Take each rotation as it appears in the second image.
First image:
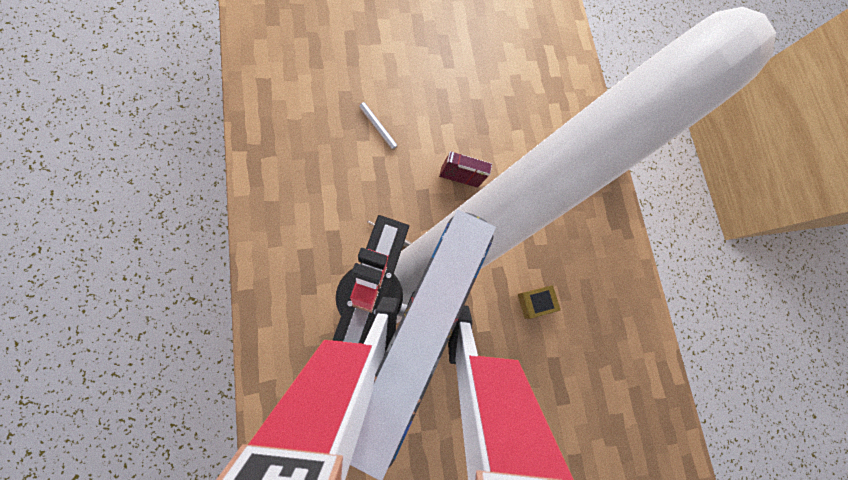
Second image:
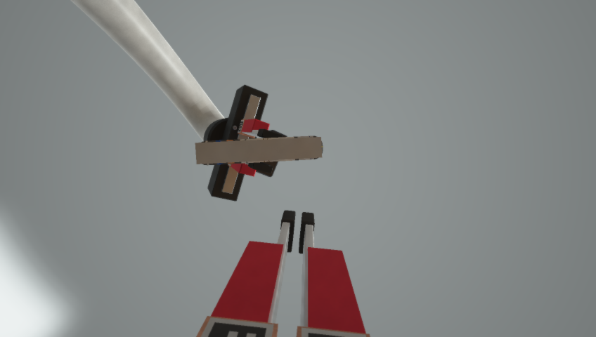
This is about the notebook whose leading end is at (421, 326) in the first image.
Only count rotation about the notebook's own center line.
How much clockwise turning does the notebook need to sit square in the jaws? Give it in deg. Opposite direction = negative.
+20

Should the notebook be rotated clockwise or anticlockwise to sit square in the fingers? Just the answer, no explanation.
Clockwise

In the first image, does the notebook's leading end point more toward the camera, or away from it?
Away
